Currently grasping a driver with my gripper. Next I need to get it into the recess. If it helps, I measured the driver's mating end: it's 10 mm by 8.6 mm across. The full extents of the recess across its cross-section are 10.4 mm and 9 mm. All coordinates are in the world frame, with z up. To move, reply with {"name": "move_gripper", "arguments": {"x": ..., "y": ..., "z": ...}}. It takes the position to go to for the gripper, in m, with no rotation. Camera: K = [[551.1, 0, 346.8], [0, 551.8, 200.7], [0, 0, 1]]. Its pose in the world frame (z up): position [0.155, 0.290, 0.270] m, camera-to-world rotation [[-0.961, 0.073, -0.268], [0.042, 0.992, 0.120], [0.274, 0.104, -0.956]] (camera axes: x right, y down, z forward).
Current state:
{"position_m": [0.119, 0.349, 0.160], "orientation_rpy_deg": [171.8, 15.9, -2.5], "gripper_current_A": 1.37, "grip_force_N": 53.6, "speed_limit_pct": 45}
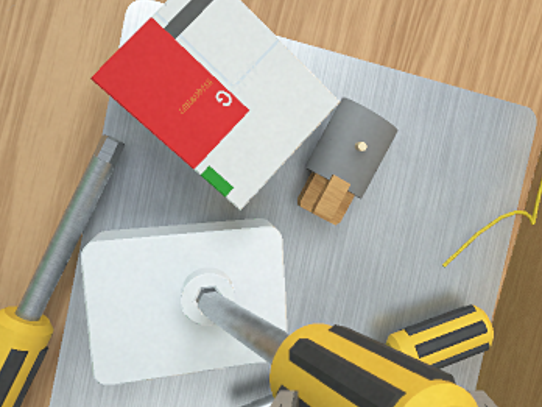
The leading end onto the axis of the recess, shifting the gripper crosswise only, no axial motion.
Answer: {"name": "move_gripper", "arguments": {"x": 0.119, "y": 0.351, "z": 0.160}}
